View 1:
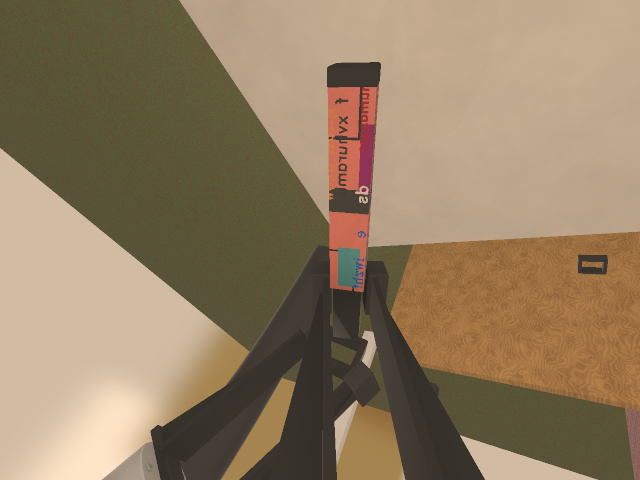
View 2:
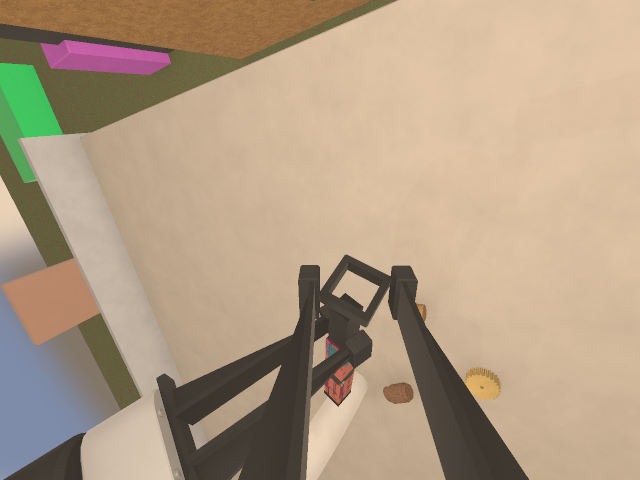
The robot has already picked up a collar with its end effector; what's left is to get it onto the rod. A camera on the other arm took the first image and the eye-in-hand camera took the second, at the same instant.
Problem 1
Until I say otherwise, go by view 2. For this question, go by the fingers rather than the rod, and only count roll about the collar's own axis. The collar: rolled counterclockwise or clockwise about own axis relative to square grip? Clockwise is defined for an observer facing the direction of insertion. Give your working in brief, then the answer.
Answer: Across its leading end, its midline runs from [332, 280] to [378, 306]
Square in the fingers, that would run from [328, 292] to [381, 293]
So it's rolled about 31° clockwise
=> Clockwise

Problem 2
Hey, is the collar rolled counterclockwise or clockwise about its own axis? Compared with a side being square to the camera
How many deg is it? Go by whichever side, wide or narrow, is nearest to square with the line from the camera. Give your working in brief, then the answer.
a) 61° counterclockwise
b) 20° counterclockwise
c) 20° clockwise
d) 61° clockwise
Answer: Across its leading end, its midline runs from [332, 280] to [378, 306]
Square to the camera, that would run from [328, 288] to [381, 298]
So it's rolled about 20° clockwise
=> c

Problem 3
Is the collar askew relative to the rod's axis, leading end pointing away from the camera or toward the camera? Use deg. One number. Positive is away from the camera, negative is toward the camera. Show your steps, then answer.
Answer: If it were straight, the collar would be seen about 37° from end-on
It's seen about 26° from end-on
Its rear end leans 37 - 26 = 11° toward the camera, so its leading end points away from the camera
=> 11

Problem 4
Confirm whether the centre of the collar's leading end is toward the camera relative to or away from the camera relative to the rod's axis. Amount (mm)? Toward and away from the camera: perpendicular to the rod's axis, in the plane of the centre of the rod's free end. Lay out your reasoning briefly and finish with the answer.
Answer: View 2: leading end at [354, 293], rod at [346, 306]
View 1: leading end at [339, 346], rod at [347, 328]
Let g be the gap along the axis, d the offset away from view 2's camera, and s the offset to the right in view 2
s ≈ 4.1 mm
In view 2 it looks 8.3 mm out along the axis: 0.56 g + 0.83 d - 0.01 s = 8.3
In view 1 it looks 11.2 mm out along the axis: 0.66 g - 0.56 d - 0.49 s = 11.2
Solving: g = 18.2 mm, d = -2.2 mm
=> Toward, 2.2 mm

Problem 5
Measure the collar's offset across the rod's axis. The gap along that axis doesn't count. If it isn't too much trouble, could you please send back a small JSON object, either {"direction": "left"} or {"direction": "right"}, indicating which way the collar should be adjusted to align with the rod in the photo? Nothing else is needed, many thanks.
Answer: {"direction": "left"}

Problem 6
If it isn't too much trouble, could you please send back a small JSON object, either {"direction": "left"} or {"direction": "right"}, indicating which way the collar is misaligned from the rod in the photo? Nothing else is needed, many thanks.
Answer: {"direction": "right"}

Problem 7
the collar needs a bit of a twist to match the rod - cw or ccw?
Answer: cw

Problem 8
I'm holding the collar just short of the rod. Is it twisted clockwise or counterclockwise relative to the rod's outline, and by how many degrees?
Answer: Counterclockwise, 12 degrees.
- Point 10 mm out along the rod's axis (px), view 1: [347, 339]
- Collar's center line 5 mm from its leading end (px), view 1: [338, 351]
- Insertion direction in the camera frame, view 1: [-0.03, -0.84, -0.54]
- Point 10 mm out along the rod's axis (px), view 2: [347, 297]
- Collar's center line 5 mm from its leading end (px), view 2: [355, 289]
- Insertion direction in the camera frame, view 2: [0.00, 0.72, 0.69]
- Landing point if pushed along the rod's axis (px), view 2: [352, 310]
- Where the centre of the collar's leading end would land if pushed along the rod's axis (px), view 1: [340, 327]

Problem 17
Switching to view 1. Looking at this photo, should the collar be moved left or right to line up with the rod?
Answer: It should be moved right.

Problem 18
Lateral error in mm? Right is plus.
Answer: -4.5 mm

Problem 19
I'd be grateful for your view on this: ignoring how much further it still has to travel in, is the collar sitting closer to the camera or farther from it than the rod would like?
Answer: farther

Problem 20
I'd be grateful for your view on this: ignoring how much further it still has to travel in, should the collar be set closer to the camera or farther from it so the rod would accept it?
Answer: closer
